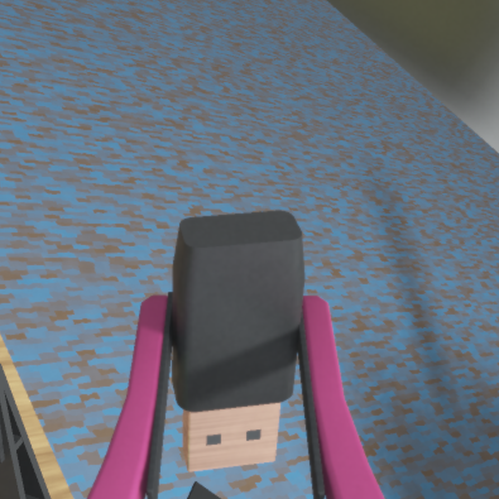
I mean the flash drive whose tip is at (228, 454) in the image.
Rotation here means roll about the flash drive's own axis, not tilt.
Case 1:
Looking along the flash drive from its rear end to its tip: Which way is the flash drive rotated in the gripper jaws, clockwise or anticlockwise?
Anticlockwise

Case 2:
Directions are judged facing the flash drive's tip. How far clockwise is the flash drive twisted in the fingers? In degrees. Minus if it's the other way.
+12

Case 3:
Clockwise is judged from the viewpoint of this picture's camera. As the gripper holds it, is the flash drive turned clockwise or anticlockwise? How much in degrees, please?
Anticlockwise, 12°
